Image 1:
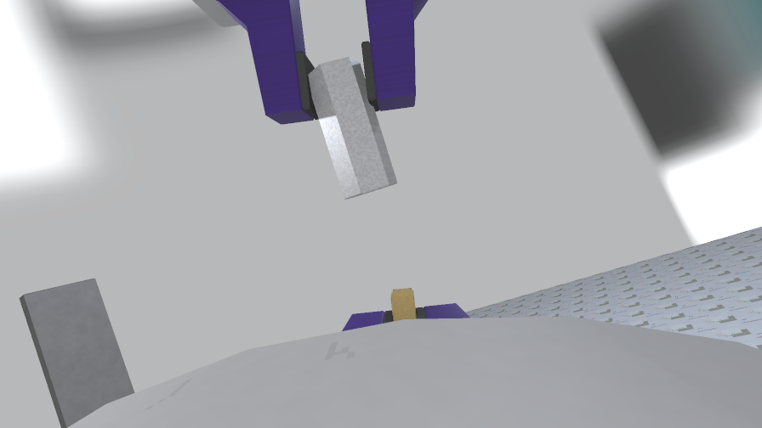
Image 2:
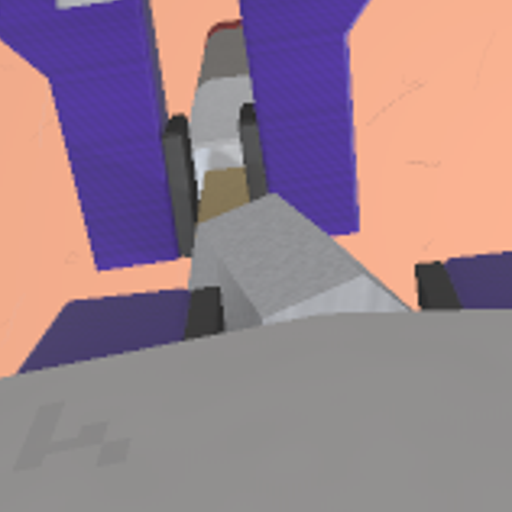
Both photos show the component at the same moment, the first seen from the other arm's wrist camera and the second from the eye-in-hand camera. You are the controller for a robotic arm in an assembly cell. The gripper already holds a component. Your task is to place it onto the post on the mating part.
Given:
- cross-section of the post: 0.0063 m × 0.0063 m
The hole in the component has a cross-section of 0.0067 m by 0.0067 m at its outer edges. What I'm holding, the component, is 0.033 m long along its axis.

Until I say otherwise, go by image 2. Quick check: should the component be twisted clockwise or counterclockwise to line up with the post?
counterclockwise
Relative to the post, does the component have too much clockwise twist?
Yes.
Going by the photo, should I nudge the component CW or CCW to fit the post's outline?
Nudge it 16° CCW.
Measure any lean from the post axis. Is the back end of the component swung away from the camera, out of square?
No
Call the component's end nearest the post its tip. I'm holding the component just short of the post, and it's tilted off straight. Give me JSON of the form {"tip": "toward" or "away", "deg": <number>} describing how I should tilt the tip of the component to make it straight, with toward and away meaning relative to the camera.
{"tip": "toward", "deg": 6}
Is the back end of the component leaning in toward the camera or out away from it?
toward
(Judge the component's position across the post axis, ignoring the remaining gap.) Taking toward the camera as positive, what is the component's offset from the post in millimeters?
8 mm
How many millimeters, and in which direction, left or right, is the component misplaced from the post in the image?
3 mm, right
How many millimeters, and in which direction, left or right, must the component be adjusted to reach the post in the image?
3 mm, left
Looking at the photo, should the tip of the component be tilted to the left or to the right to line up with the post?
To the right.
